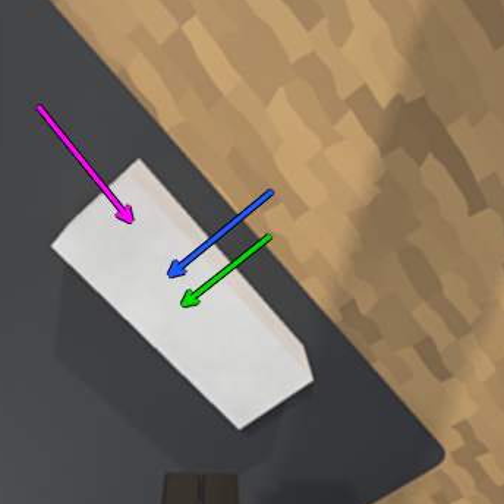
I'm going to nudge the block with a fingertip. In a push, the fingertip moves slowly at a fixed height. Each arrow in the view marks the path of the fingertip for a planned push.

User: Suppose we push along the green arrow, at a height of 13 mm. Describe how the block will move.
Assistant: It slides along with almost no turn.

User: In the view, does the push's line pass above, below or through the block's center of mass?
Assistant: Through it

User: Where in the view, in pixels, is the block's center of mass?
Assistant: (192, 301)

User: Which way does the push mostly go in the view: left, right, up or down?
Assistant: left

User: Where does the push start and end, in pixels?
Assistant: From (269, 236) to (184, 304)
